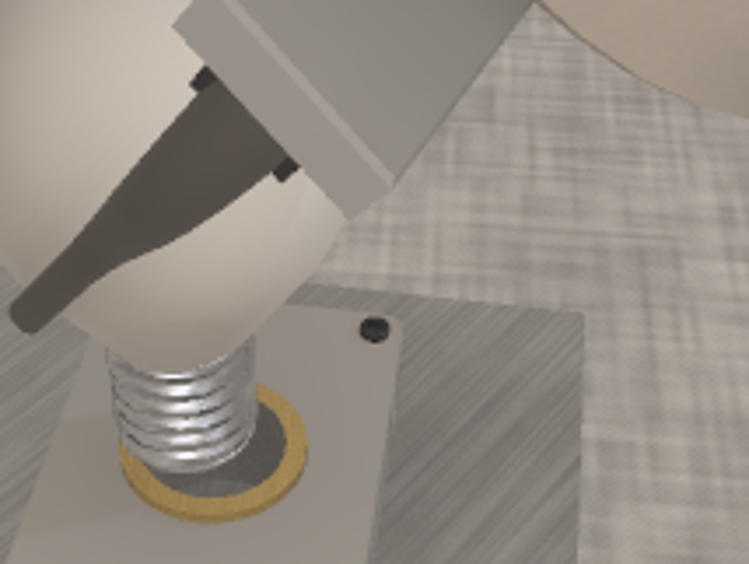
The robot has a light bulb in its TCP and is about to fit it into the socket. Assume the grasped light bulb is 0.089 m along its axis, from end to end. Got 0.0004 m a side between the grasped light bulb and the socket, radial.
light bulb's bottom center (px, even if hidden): (187, 424)
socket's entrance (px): (213, 442)
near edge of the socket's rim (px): (218, 497)
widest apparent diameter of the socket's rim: 145 px
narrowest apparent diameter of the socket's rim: 107 px
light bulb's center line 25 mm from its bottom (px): (177, 320)
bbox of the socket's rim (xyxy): [141, 390, 286, 497]
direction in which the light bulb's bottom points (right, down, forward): [0.01, 0.64, 0.76]
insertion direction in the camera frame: [0.01, 0.64, 0.77]
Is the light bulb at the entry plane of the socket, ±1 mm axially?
no
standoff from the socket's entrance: 3.6 mm
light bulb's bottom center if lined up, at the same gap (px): (212, 428)
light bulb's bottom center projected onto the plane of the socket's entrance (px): (188, 437)
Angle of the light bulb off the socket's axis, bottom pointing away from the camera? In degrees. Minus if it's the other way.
-1
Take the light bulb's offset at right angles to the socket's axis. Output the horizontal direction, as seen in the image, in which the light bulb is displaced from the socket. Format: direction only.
left
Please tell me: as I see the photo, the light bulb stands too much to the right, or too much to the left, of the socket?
Too much to the left
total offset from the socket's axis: 4.8 mm
